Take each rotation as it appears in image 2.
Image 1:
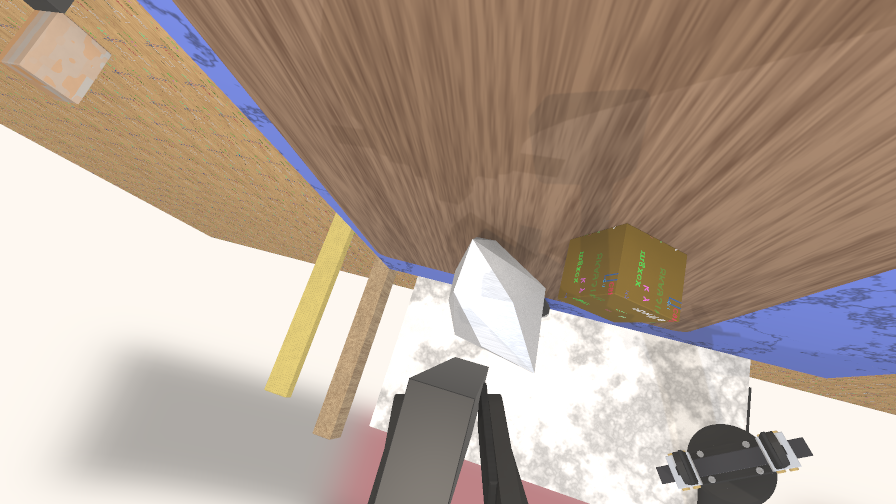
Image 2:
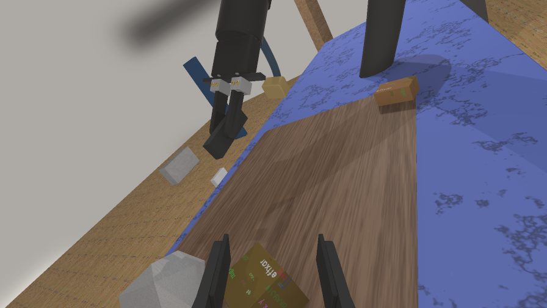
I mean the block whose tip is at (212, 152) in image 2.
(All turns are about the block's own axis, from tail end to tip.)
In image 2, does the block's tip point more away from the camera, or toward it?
toward

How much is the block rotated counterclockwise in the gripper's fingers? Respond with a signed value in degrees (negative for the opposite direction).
15.6
